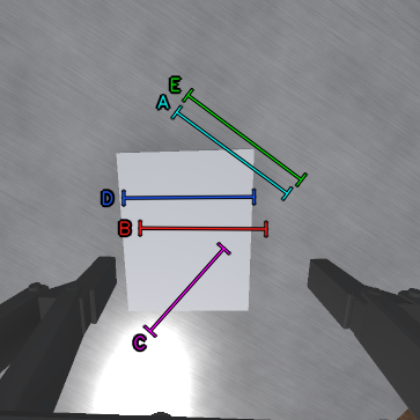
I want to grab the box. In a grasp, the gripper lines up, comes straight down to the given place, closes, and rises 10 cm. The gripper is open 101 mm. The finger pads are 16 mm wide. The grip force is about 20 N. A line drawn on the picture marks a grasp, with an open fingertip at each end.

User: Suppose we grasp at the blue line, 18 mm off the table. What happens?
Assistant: It's held firmly, and lifts cleanly.
